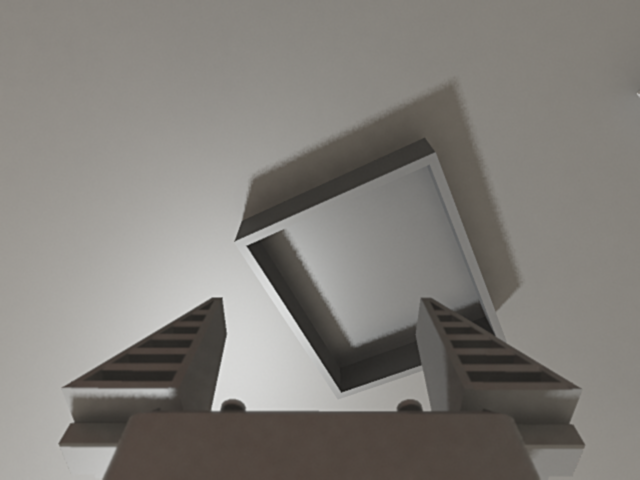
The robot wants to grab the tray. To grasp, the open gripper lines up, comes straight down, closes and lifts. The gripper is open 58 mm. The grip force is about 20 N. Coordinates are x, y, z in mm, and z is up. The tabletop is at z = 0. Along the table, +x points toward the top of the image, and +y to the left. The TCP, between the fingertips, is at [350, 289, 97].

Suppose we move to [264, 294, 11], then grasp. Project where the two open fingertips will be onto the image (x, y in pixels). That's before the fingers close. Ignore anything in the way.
[259, 343] and [362, 343]

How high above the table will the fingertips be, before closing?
11 mm

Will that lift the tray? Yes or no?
Yes

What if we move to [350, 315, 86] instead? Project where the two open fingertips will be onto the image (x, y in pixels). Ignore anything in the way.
[149, 294] and [329, 295]

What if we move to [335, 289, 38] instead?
[254, 259] and [388, 259]

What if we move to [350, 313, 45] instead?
[189, 234] and [333, 234]

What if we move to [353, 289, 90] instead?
[229, 295] and [414, 295]
